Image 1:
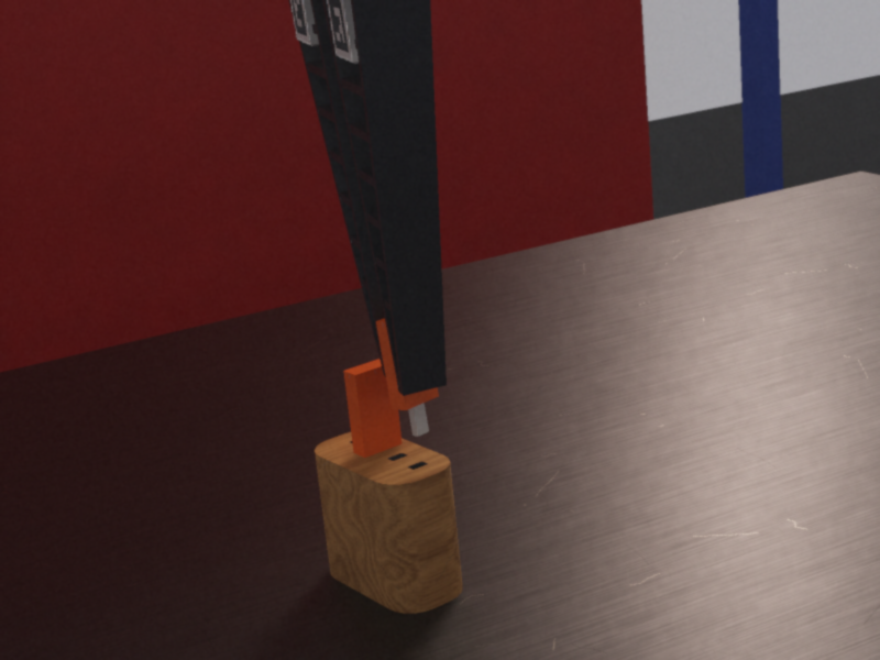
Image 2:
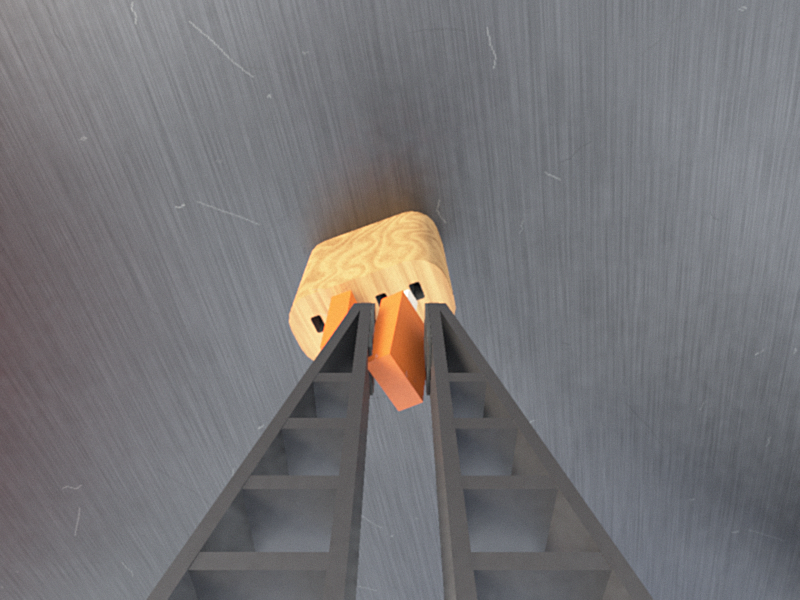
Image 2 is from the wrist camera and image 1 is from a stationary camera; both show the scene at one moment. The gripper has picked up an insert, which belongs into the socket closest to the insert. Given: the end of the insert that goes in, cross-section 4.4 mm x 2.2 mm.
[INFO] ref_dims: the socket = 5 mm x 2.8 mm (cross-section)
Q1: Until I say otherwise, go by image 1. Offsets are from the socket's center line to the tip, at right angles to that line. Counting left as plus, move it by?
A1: 1.8 mm

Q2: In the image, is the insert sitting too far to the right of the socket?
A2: Yes

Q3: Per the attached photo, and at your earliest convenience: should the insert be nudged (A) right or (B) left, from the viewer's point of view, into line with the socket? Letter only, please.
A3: B

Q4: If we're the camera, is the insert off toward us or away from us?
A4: away from us

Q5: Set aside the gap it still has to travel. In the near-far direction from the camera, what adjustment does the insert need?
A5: Move it nearer the camera.

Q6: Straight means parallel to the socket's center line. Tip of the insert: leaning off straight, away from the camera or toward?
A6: Toward

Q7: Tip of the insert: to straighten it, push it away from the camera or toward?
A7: Away

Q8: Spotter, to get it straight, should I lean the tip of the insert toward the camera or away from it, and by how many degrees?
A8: Away from the camera, 6°

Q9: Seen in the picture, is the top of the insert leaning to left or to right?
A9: left
